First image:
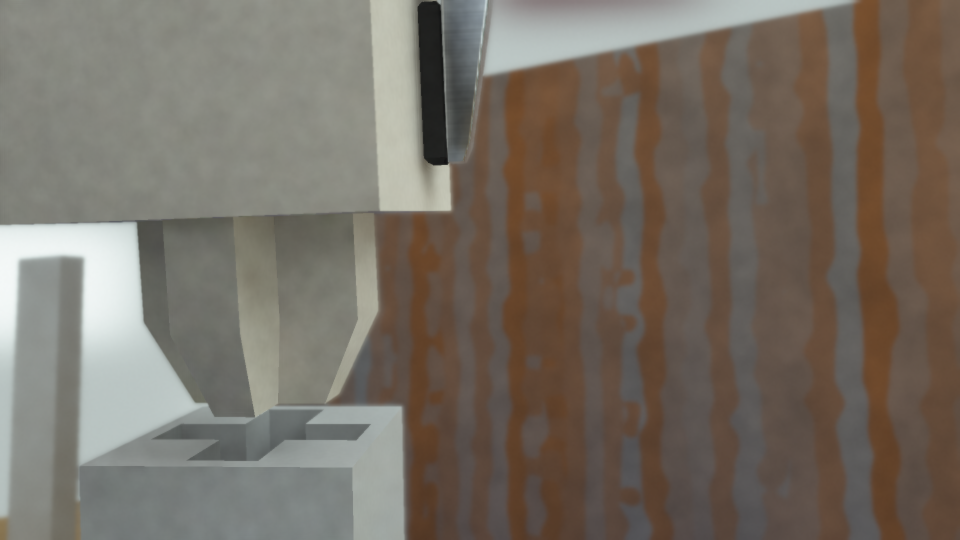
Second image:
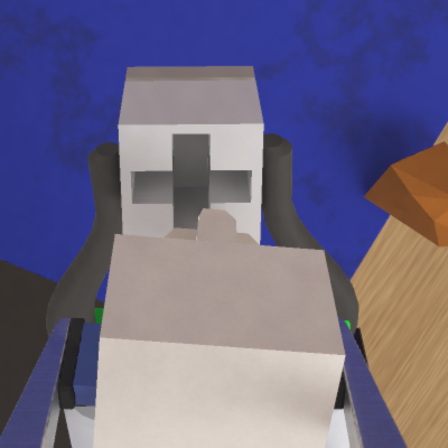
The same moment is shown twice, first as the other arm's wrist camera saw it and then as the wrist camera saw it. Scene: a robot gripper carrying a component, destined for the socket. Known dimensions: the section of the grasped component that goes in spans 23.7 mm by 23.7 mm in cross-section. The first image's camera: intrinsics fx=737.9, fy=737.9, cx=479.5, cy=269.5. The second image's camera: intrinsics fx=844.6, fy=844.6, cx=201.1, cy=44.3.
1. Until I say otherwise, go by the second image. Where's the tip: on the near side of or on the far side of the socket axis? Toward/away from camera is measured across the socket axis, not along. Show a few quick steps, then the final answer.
The second image: tip at [210, 239], socket at [191, 187]
The first image: tip at [267, 398], socket at [264, 431]
Let g be the gap along the axis, d the offset away from the second image's camera, and s the offset to the right in the second image
s ≈ 3.5 mm
In the second image it looks 10.4 mm out along the axis: 0.53 g + 0.85 d - 0.02 s = 10.4
In the first image it looks 3.5 mm out along the axis: 0.97 g - 0.22 d - 0.08 s = 3.5
Solving: g = 5.9 mm, d = 8.7 mm
=> far side

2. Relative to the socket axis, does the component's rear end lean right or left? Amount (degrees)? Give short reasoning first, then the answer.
Tip at [210, 239]
30 mm back along its center line: [212, 351]
If it were straight, that would be at [215, 345]
The difference has a component of 3.5 px left
At about 5.95 px/mm, that's 3.5 / 5.95 = 0.6 mm
Its rear end leans asin(0.6 / 30) = 1° that way, so its tip points right
=> 1 deg left

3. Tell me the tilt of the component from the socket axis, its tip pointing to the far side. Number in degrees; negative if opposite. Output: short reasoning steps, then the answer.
Tip at [210, 239]
30 mm back along its center line: [212, 351]
If it were straight, that would be at [215, 345]
The difference has a component of 6.1 px to the far side
At about 4.69 px/mm, that's 6.1 / 4.69 = 1.3 mm
Its rear end leans asin(1.3 / 30) = 2° that way, so its tip points to the near side
=> -2

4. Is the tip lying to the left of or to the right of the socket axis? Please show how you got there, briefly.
Tip at [210, 239], socket at [191, 187]
Gap along the axis ≈ 5.8 mm
Pushed straight in, it lands at [209, 222]
Its miss has a component of 17.1 px right
Scale that way ≈ 4.88 px/mm
Offset = 17.1 / 4.88 = 3.5 mm
=> right

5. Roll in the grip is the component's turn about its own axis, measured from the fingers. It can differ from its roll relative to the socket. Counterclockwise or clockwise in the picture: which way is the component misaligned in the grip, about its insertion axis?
clockwise

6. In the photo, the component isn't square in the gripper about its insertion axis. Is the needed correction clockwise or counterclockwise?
Counterclockwise

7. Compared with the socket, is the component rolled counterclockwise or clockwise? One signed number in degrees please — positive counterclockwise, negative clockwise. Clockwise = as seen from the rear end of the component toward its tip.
-5

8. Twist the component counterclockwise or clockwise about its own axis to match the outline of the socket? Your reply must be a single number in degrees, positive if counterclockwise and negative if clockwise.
5
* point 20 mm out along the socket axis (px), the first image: [260, 266]
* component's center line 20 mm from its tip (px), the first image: [257, 213]
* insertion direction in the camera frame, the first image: [0.01, 1.00, 0.03]
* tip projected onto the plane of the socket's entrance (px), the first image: [269, 451]

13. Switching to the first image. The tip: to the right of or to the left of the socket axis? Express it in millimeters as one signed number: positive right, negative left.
0.5

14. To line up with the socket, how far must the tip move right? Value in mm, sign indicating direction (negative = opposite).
-0.5

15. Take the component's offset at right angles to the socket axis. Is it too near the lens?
Yes

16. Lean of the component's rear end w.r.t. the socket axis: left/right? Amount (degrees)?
2 deg left

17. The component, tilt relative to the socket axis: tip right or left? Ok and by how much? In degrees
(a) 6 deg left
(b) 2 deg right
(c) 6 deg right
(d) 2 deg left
b
